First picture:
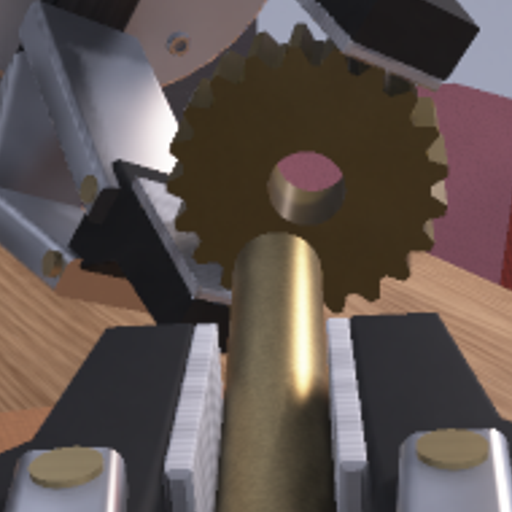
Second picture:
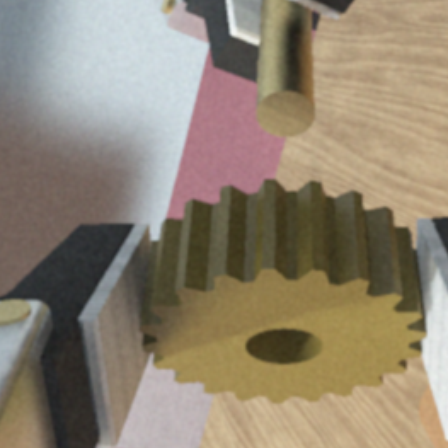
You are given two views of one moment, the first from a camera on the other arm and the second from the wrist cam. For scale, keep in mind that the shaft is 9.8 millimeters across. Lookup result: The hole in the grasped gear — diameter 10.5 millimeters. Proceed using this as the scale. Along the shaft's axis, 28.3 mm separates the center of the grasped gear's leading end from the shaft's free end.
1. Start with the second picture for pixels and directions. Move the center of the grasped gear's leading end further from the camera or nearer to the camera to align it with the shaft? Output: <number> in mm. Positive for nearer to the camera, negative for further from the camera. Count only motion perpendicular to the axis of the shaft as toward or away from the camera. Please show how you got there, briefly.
The second picture: leading end at (284, 264), shaft at (285, 114)
The first picture: leading end at (306, 189), shaft at (277, 272)
Let g be the gap along the axis, d the offset away from the second picture's camera, and s the offset to the right in the second picture
s ≈ 0.0 mm
In the second picture it looks 21.3 mm out along the axis: 0.64 g + 0.77 d = 21.3
In the first picture it looks 11.2 mm out along the axis: 0.46 g - 0.4 d - 0.79 s = 11.2
Solving: g = 28.1 mm, d = 4.3 mm
Final answer: +4.3
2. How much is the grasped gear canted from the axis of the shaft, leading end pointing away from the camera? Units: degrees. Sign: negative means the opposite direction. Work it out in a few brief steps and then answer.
Leading end at (284, 264)
10 mm back along its center line: (284, 325)
If it were straight, that would be at (284, 322)
The difference has a component of 3.5 px further from the camera
At about 4.12 px/mm, that's 3.5 / 4.12 = 0.8 mm
Its tail end leans asin(0.8 / 10) = 5° that way, so its leading end points nearer to the camera
Final answer: -5
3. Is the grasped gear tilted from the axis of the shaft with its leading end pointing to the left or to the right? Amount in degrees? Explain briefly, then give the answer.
Leading end at (284, 264)
10 mm back along its center line: (284, 325)
If it were straight, that would be at (284, 322)
The difference has a component of 0.1 px to the right
At about 7.36 px/mm, that's 0.1 / 7.36 = 0.0 mm
Its tail end leans asin(0.0 / 10) = 0° that way
Final answer: 0°
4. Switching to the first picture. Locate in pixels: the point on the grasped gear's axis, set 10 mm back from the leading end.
(310, 164)
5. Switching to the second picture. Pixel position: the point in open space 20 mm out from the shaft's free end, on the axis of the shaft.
(285, 202)
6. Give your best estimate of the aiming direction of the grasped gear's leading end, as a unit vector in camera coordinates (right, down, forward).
[-0.02, -0.81, 0.58]
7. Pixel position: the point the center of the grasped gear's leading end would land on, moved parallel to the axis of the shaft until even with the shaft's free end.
(285, 134)
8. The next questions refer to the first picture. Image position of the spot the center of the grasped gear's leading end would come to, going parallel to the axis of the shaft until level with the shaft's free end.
(311, 287)
